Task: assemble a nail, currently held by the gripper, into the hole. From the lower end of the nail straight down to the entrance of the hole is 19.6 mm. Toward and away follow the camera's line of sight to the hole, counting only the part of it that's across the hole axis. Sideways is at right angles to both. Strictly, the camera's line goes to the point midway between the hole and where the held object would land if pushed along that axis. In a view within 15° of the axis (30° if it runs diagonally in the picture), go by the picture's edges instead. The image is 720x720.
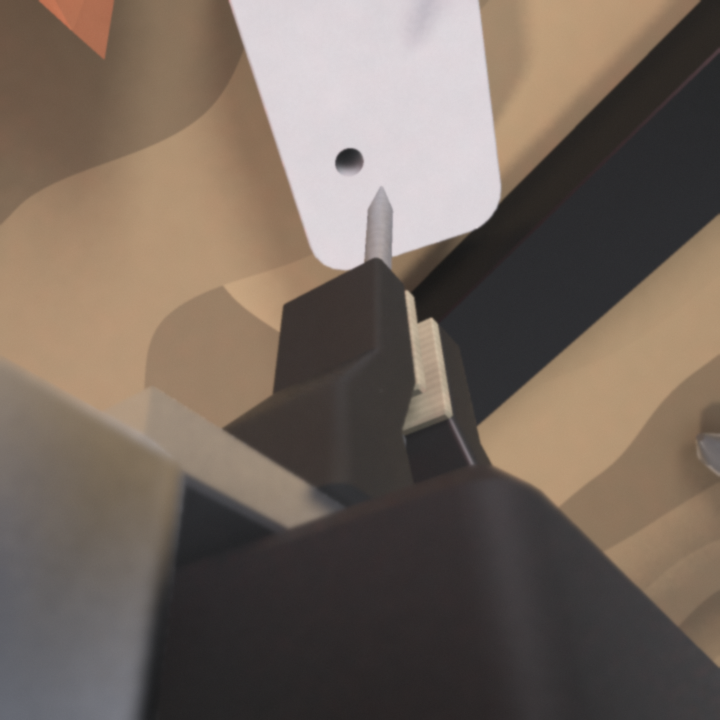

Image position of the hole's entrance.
(349, 162)

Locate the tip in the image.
(381, 187)

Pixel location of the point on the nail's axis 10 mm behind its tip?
(379, 220)

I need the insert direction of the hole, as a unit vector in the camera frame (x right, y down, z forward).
[-0.20, -0.58, 0.79]

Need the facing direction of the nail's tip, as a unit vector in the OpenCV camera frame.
[0.05, -0.78, 0.62]

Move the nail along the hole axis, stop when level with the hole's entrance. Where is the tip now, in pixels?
(361, 153)

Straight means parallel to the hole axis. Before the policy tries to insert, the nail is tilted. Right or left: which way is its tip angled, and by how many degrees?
Right, 20 degrees

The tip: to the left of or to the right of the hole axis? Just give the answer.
Right

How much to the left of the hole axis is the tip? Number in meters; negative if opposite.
-0.003

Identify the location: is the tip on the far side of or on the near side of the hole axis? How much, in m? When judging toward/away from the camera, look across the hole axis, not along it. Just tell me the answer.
0.000 m

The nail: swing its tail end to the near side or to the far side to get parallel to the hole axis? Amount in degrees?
7 deg to the near side

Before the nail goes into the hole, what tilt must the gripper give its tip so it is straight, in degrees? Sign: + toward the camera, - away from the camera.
-7°
